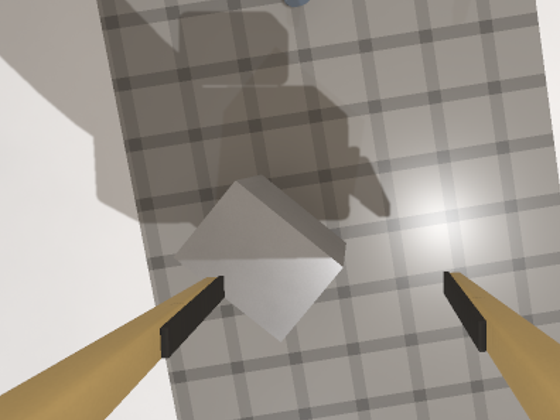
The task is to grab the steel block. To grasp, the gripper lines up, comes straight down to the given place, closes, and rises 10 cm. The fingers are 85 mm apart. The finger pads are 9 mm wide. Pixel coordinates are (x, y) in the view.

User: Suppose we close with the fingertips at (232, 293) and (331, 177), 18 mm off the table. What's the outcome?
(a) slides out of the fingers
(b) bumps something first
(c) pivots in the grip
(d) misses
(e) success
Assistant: e
